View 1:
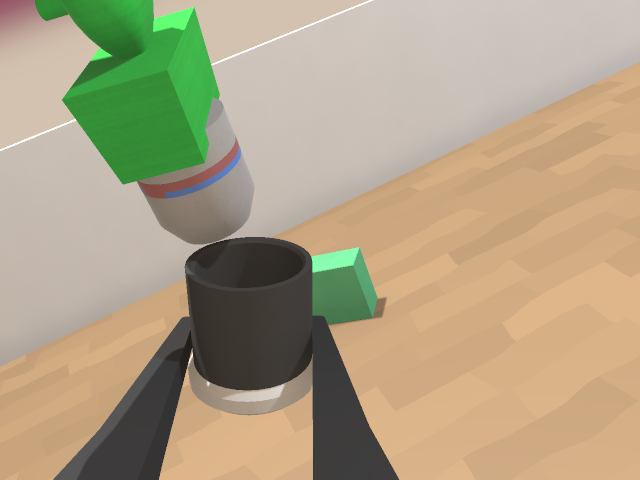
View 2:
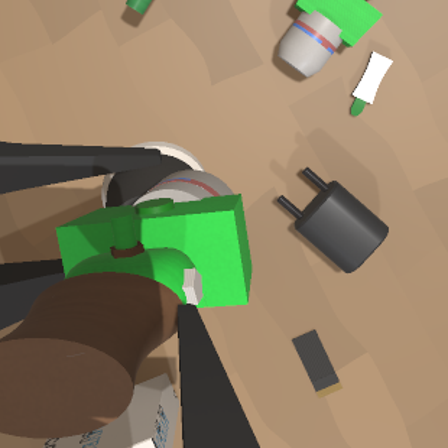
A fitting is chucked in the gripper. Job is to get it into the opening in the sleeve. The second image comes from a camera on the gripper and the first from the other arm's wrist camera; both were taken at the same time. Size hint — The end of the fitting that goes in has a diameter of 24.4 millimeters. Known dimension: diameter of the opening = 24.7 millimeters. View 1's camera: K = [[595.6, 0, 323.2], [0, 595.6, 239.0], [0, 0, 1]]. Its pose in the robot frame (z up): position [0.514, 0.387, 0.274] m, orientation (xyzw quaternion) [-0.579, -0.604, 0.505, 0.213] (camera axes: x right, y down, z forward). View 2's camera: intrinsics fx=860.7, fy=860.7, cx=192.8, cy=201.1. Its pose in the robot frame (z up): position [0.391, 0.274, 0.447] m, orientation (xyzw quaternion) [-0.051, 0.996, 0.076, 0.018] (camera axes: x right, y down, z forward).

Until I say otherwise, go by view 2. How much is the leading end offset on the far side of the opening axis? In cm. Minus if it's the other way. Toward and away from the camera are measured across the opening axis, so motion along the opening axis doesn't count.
-1.12

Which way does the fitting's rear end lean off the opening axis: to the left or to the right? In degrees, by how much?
left, 16°

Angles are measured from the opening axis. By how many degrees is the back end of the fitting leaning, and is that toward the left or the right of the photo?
16°, toward the left.

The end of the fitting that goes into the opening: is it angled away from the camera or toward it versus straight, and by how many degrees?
Away from the camera, 14°

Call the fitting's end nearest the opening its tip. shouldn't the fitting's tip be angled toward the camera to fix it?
yes
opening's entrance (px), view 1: [249, 261]
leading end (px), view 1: [215, 220]
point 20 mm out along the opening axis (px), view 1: [245, 177]
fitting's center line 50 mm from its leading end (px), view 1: [123, 20]
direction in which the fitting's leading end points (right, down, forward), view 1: [0.25, 0.77, 0.59]
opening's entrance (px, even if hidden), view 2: [156, 241]
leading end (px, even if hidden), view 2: [199, 211]
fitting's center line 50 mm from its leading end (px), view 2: [142, 274]
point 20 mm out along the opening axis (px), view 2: [156, 282]
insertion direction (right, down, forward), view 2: [-0.04, -0.46, 0.89]
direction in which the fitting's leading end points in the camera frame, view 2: [0.24, -0.24, 0.94]
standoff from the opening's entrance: 0.50 cm
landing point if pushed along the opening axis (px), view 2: [198, 202]
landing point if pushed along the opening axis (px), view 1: [216, 239]
